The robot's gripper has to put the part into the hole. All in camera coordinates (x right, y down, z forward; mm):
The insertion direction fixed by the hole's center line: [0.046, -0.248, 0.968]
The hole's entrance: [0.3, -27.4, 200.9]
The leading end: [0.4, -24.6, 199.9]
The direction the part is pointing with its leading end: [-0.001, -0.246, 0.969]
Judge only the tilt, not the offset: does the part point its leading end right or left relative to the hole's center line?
left
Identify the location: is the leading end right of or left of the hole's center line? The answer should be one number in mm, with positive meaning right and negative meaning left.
+0.2
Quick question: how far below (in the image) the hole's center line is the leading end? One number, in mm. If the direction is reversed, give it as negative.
+2.4
